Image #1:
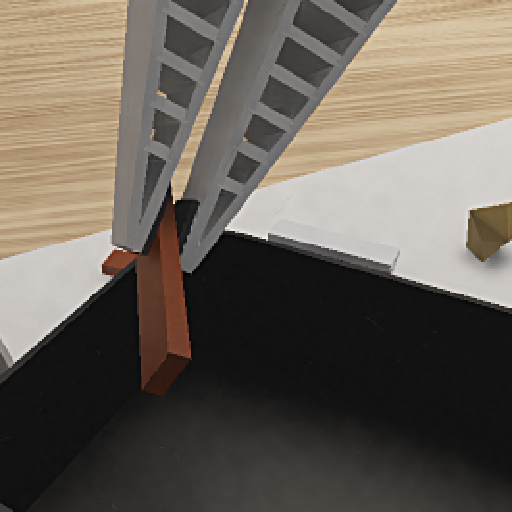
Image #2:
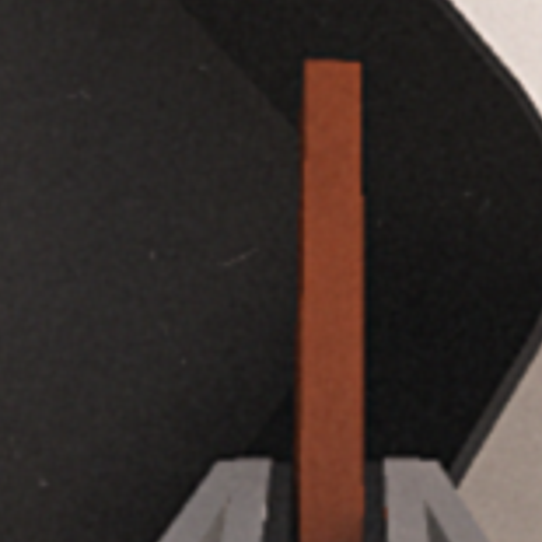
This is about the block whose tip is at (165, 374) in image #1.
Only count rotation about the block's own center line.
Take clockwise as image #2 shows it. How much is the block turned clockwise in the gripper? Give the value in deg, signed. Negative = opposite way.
5
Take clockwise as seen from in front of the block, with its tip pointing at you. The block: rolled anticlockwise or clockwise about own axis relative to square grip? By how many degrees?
Anticlockwise, 5°
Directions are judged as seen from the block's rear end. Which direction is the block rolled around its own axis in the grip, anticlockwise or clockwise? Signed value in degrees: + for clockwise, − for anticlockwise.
5
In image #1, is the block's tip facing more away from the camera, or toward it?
Toward
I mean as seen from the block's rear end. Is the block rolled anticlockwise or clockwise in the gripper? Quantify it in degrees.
Clockwise, 5°
